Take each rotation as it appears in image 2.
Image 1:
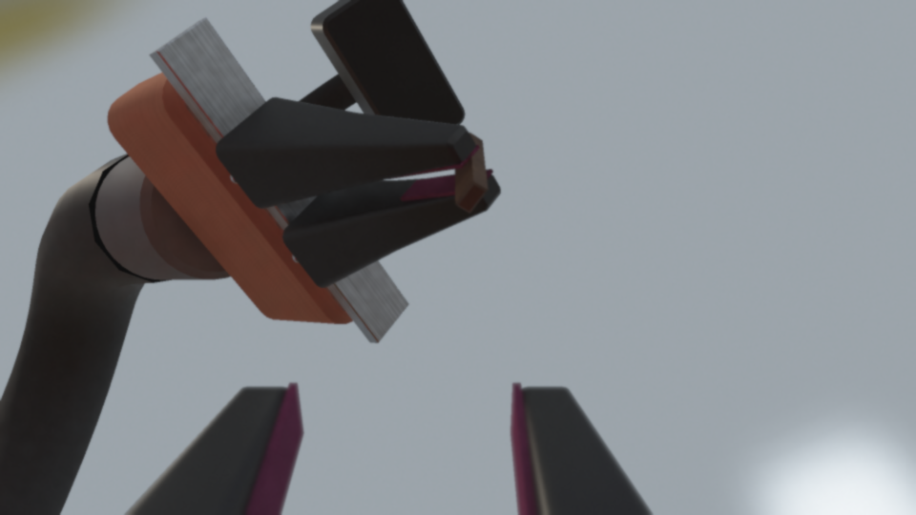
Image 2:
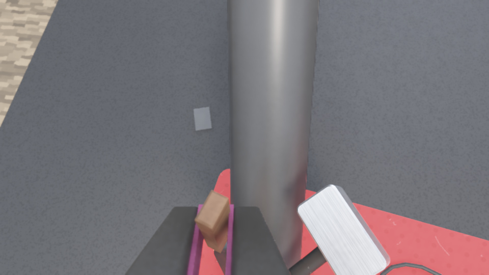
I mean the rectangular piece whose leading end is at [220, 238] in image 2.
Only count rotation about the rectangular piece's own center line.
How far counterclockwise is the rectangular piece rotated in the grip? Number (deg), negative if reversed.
-27.0
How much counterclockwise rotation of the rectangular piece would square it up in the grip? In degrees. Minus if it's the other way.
+27.0
